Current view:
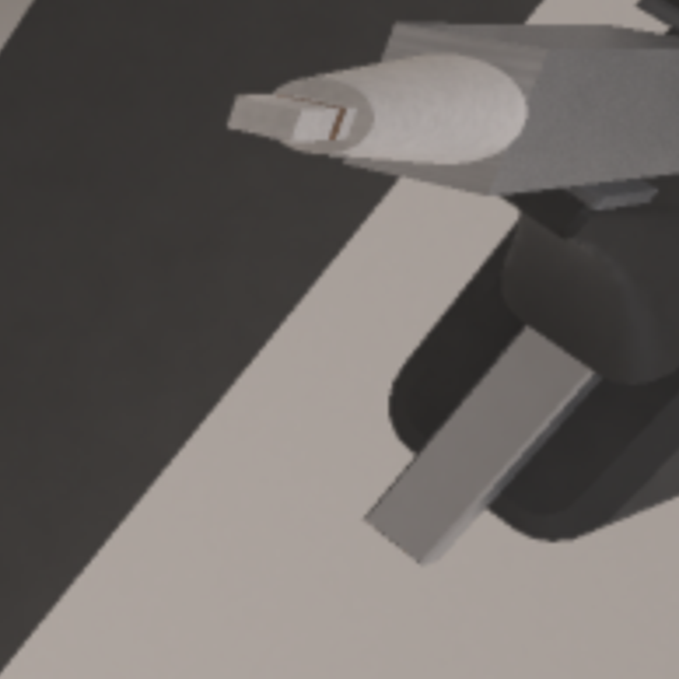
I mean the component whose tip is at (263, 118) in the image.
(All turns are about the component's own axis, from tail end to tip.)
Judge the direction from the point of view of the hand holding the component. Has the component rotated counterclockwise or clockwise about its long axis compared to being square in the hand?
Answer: clockwise

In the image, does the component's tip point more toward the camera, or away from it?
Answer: toward

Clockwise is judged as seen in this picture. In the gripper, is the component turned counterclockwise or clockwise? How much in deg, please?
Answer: 18° counterclockwise

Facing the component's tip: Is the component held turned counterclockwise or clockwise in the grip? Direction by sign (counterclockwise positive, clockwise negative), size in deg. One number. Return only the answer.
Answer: 18
